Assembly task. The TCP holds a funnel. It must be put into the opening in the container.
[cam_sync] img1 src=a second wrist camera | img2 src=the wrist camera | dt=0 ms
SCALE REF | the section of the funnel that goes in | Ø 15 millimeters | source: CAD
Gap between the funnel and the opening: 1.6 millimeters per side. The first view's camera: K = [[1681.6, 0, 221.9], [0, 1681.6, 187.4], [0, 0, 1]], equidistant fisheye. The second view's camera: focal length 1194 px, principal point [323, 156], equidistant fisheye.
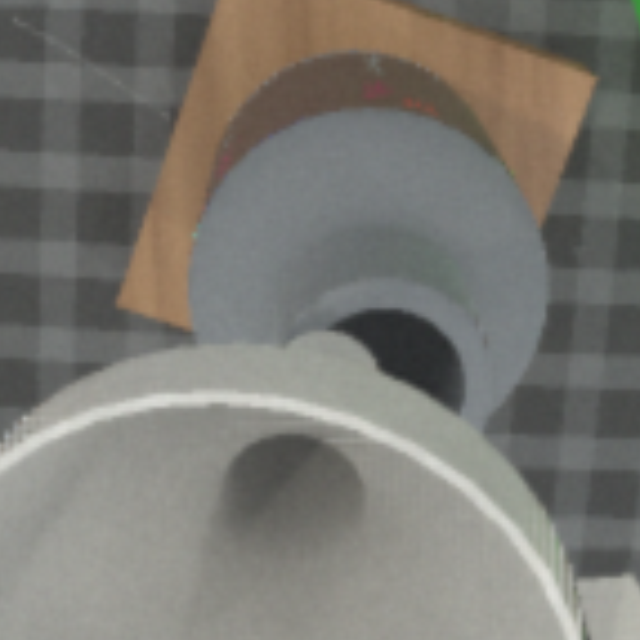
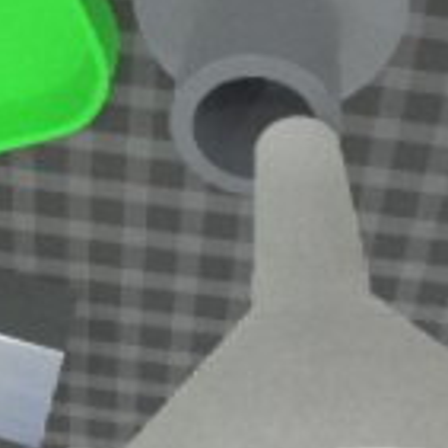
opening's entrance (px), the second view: [254, 129]
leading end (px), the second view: [297, 151]

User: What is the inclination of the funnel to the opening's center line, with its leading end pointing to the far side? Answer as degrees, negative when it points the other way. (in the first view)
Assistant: 1

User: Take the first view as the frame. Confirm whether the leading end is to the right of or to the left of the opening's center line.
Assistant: left

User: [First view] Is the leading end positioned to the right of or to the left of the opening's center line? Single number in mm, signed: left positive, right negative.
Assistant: 6

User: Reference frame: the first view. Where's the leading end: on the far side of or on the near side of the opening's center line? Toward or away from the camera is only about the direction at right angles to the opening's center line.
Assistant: near side

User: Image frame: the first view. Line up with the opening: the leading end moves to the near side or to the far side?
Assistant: far side
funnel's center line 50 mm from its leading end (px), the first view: [269, 587]
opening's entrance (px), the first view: [382, 387]
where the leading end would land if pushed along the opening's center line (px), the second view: [298, 140]
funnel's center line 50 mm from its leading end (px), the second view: [326, 429]
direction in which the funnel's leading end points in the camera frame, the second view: [-0.08, -0.61, 0.79]
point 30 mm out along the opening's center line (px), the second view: [238, 274]
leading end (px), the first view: [325, 384]
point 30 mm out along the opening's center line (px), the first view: [397, 494]

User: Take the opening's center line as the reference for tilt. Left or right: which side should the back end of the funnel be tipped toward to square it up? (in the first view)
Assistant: Right

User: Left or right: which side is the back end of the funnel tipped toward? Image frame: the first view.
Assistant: Left
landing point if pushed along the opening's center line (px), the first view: [324, 376]
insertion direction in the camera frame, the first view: [0.04, -0.22, 0.98]
